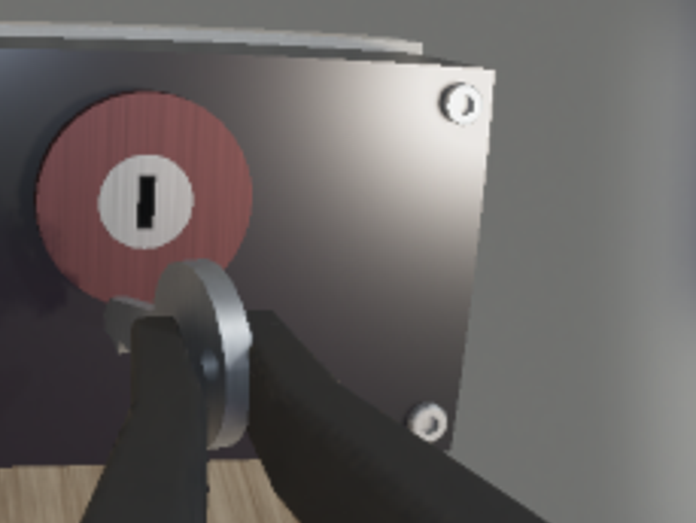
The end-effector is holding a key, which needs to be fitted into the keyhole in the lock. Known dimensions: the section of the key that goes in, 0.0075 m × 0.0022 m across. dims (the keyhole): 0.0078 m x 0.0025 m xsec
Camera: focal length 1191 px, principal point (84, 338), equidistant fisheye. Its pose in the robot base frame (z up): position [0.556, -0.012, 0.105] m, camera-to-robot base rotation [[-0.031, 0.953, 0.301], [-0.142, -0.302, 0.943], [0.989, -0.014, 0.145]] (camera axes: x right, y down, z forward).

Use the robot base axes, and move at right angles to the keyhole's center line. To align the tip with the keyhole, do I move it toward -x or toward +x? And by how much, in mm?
-x, 15.5 mm

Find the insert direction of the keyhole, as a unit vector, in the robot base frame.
[0.00, 1.00, 0.00]

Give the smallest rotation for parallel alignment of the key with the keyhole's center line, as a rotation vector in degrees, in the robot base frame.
[10, 0, 10]

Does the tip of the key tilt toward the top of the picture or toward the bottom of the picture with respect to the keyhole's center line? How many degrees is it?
Down, 9 degrees

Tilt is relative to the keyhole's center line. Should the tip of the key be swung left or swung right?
It should be swung right.

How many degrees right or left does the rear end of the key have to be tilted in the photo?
10° left.

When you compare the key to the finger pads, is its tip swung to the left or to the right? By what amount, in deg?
Left, 16 degrees

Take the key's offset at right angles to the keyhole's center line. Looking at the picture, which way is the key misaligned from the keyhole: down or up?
Down

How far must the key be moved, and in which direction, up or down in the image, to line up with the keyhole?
15.3 mm up

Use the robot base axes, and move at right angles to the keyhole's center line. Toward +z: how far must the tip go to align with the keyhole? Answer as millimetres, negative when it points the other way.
5.4

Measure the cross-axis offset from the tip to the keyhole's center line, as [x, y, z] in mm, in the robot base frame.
[-15.5, 0.0, 5.4]

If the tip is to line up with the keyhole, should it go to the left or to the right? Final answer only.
Right

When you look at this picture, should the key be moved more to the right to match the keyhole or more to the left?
right
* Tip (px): (112, 321)
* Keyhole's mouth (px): (146, 201)
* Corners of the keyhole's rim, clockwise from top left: (138, 174), (156, 174), (153, 228), (136, 228)
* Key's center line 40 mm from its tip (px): (234, 367)
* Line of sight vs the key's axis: 20 degrees
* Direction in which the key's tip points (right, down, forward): [-0.31, -0.13, 0.94]
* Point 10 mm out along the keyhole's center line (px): (160, 216)
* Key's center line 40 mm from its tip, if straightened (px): (173, 429)
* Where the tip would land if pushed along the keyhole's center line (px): (104, 307)
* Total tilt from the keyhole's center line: 13 degrees
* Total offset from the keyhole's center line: 16.4 mm
